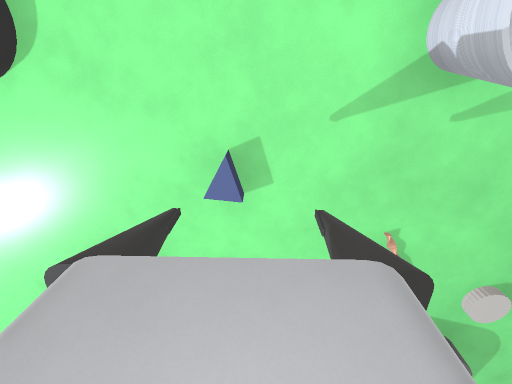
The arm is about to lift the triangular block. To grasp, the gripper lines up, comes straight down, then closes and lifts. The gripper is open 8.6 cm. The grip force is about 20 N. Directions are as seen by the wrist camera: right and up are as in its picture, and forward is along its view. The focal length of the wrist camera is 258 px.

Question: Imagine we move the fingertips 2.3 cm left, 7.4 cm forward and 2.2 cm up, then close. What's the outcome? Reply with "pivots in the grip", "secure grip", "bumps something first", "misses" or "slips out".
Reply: secure grip

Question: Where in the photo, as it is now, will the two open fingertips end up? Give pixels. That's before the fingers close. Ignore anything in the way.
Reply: [178, 181] and [271, 182]

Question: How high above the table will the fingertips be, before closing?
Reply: 0.4 cm
